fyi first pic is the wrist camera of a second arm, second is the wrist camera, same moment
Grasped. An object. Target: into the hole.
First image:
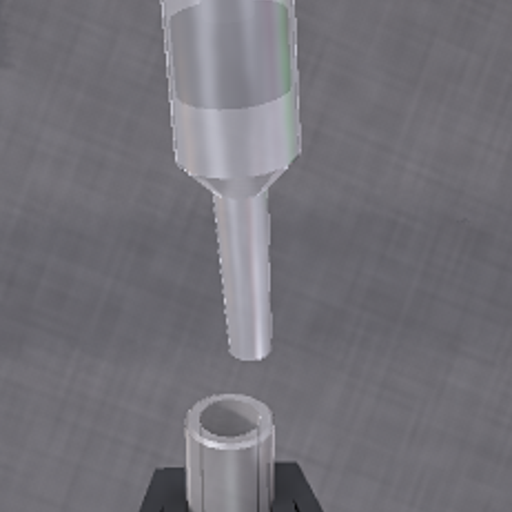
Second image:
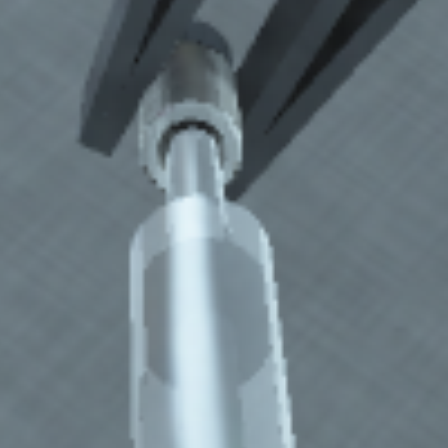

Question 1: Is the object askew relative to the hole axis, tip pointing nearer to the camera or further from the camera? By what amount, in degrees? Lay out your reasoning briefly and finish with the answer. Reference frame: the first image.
If it were straight, the object would be seen about 55° from end-on
It's seen about 60° from end-on
Its rear end leans 60 - 55 = 5° further from the camera, so its tip points nearer to the camera
Answer: 5° nearer
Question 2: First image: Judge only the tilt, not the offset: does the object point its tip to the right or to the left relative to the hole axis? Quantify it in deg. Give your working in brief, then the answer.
Tip at (250,349)
20 mm back along its center line: (236,138)
If it were straight, that would be at (250,146)
The difference has a component of 13.5 px to the left
At about 12.38 px/mm, that's 13.5 / 12.38 = 1.1 mm
Its rear end leans asin(1.1 / 20) = 3° that way, so its tip points to the right
Answer: 3° right
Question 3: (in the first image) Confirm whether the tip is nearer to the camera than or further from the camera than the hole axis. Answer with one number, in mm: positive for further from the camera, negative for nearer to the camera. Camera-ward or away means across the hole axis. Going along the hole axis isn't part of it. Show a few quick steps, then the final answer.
The first image: tip at (250,349), hole at (229,418)
The second image: tip at (192,149), hole at (191,151)
Let g be the gap along the axis, d the offset away from the first image's camera, and s the offset to the right in the first image
s ≈ 2.0 mm
In the first image it looks 6.0 mm out along the axis: 0.79 g + 0.62 d - 0.01 s = 6.0
In the second image it looks 0.1 mm across the axis (right is positive): -0.55 d - 0.84 s = 0.1
Solving: g = 10.2 mm, d = -3.2 mm
Answer: -3.2
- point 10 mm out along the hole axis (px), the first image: (228,331)
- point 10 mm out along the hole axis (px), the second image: (194,194)
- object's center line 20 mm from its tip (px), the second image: (200,267)
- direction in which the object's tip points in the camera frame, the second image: [0.03, -0.52, 0.85]
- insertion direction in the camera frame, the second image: [0.04, -0.44, 0.90]
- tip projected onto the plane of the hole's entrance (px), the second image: (190,108)
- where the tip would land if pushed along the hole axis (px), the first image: (250,439)
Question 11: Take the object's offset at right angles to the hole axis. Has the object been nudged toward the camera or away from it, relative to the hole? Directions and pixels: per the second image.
Toward it
